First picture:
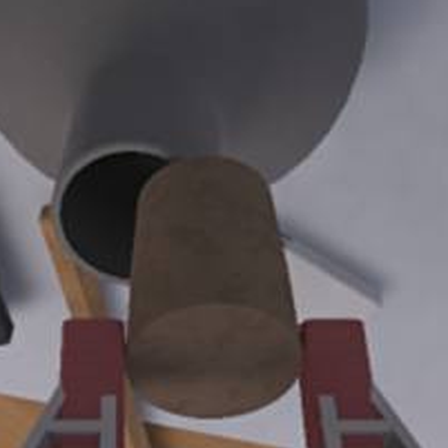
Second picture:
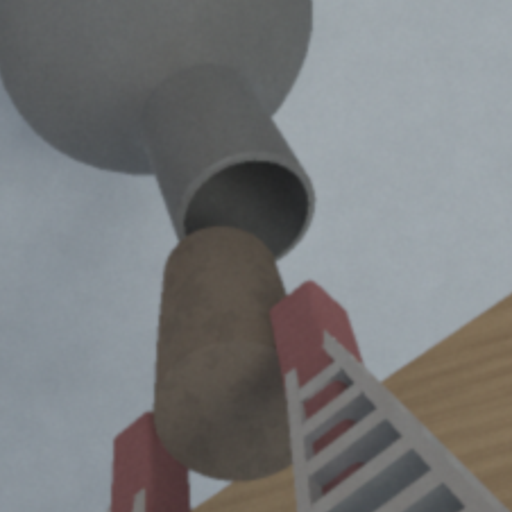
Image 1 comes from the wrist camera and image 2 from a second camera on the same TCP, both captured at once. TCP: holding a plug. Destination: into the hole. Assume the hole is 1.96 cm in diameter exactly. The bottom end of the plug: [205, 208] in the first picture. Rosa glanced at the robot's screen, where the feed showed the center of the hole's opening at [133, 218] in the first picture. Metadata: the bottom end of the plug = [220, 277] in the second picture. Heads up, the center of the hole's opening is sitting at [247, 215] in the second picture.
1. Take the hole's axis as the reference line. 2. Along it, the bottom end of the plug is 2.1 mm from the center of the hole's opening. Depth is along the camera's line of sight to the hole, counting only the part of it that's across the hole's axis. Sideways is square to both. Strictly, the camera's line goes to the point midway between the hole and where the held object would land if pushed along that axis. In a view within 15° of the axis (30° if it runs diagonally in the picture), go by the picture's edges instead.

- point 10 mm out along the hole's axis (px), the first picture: [127, 258]
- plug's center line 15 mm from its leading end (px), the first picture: [209, 292]
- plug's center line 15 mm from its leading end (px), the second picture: [229, 347]
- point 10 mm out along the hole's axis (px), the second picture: [268, 261]
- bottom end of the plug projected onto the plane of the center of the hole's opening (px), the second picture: [216, 267]
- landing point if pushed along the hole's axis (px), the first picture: [205, 199]

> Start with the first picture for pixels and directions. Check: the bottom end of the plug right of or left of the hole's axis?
right

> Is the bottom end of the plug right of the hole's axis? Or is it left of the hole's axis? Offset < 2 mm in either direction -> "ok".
right

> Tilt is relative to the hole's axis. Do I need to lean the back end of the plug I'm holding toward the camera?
Yes.

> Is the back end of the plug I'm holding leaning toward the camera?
No.

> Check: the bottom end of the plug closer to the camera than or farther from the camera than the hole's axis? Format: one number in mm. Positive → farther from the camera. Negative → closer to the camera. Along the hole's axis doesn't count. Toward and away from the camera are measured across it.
-4

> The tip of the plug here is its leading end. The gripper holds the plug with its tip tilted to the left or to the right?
The tip is tilted to the left.

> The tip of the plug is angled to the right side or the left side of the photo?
It is angled to the left side.
